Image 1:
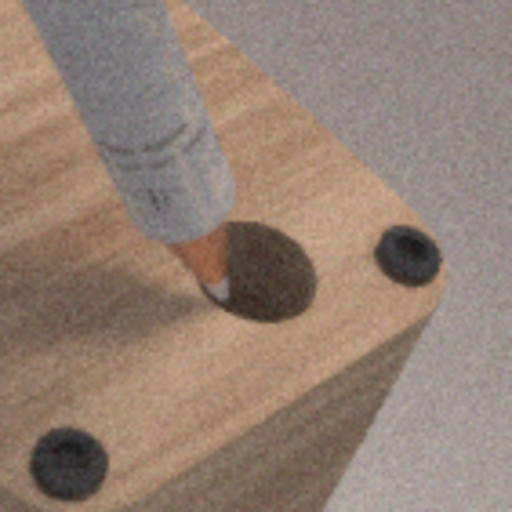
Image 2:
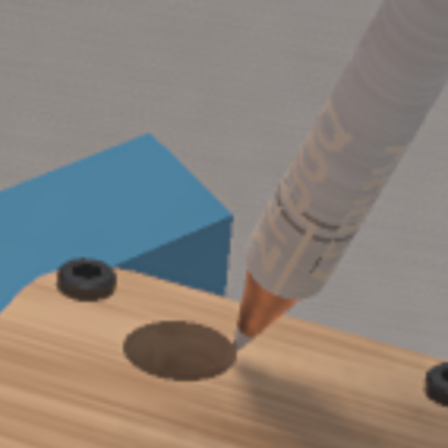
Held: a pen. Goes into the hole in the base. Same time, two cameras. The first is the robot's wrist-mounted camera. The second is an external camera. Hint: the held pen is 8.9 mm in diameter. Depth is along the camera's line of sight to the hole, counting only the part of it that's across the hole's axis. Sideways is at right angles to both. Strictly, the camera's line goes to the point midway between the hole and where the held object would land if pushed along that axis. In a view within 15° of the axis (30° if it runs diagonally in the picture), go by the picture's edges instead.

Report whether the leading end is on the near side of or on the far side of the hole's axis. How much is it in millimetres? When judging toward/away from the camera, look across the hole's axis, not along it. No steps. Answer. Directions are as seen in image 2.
1 mm to the near side

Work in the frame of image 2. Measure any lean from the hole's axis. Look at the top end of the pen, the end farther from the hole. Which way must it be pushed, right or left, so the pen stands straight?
Left

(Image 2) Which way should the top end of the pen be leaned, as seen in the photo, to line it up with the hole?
Left

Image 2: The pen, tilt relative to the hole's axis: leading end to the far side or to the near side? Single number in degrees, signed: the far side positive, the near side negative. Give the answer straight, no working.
21
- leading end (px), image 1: [221, 295]
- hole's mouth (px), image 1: [254, 270]
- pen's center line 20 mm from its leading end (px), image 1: [163, 156]
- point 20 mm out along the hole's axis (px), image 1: [310, 119]
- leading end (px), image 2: [237, 346]
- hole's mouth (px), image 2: [179, 350]
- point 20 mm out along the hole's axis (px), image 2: [195, 179]
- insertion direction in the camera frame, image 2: [-0.10, 0.88, 0.47]
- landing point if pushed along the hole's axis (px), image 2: [235, 360]
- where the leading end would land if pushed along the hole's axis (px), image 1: [218, 306]
